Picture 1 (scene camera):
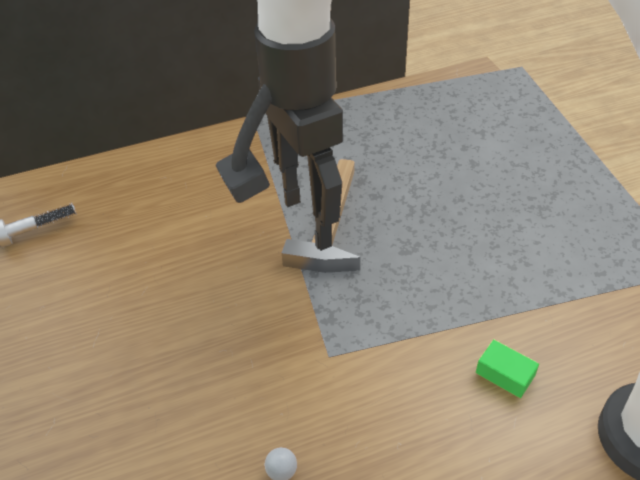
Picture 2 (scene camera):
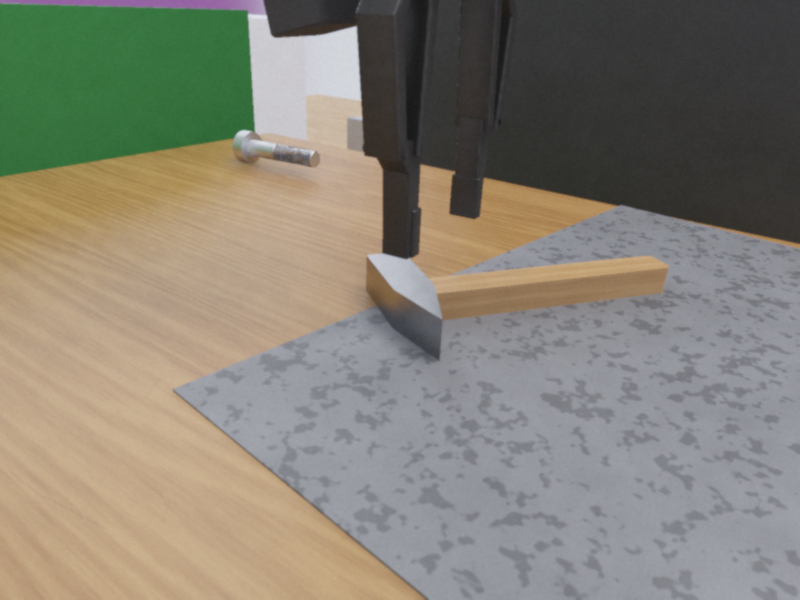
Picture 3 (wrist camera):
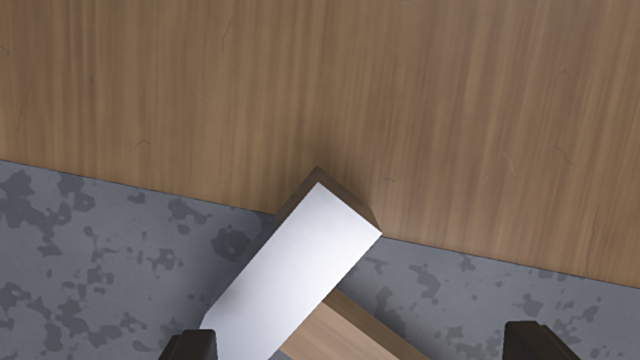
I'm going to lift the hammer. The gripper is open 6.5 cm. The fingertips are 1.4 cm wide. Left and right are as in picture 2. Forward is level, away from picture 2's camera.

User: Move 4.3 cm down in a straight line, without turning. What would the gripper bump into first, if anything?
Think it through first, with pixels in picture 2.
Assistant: Path of the gripper's tip: (435, 232) to (430, 306)
Height above the table: 4.0 cm to -0.3 cm
After 1.9 cm, a finger hits the hammer at (409, 294).
Answer: The hammer
